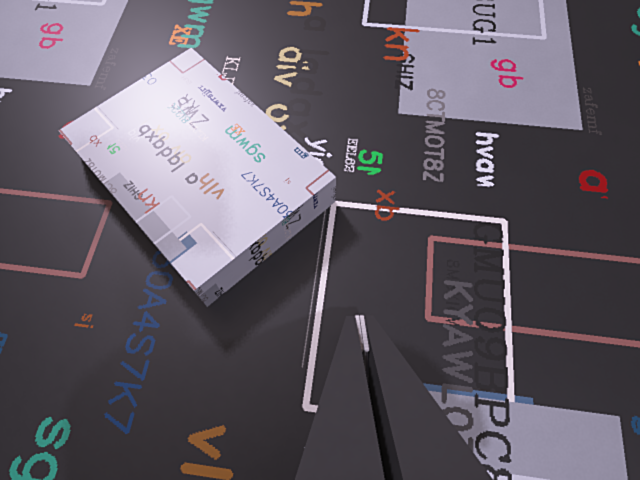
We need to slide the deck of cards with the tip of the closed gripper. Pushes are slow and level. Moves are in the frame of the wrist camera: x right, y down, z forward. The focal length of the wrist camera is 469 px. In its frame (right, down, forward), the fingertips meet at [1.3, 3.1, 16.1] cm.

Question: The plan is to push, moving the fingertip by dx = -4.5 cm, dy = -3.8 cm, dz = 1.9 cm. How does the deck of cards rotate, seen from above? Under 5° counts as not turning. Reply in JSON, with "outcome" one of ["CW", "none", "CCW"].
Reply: {"outcome": "none"}
